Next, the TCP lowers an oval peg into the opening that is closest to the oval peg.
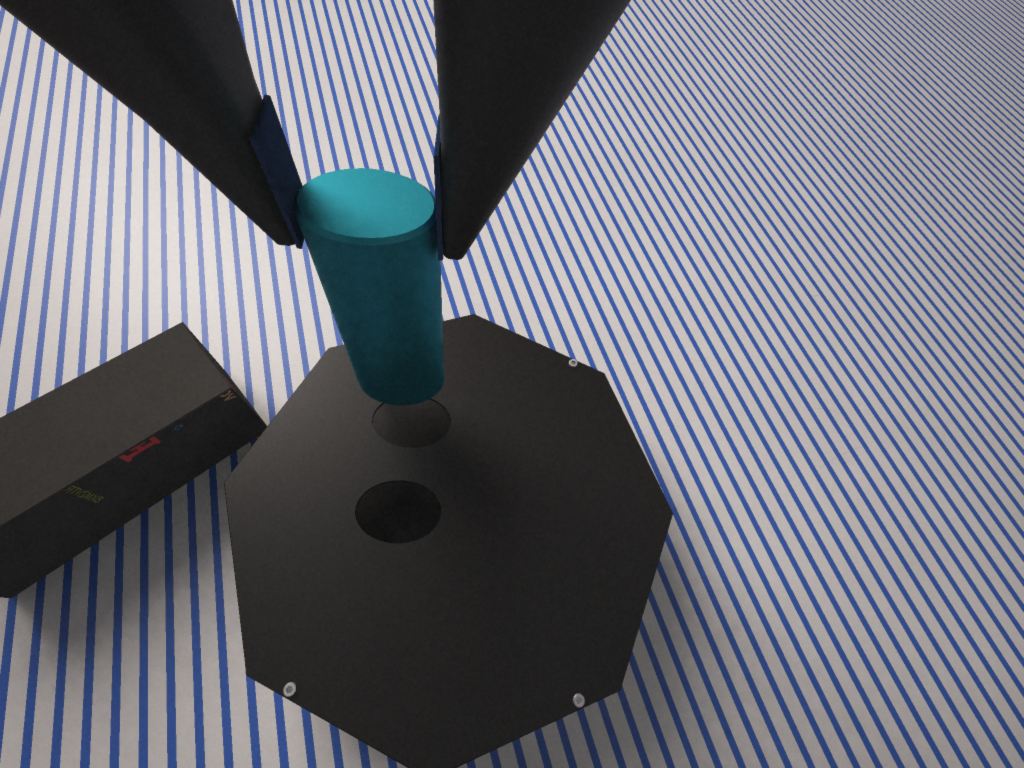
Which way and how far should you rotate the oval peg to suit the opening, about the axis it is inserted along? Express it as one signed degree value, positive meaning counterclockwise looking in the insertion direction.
-1.7°

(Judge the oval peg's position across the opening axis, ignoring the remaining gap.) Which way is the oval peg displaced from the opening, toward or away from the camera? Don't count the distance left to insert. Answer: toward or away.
away

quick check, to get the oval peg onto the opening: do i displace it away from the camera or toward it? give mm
toward the camera, 7.8 mm

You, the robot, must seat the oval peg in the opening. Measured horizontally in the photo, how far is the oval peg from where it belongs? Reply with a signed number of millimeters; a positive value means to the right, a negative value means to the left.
-0.8 mm

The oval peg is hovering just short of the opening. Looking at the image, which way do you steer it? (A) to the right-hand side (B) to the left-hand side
A

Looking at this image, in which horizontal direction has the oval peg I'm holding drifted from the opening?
To the left.
